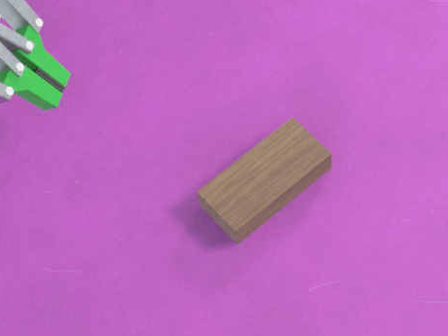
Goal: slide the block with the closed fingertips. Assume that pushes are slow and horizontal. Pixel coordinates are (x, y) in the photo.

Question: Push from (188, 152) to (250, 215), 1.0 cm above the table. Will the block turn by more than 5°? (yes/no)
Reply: yes
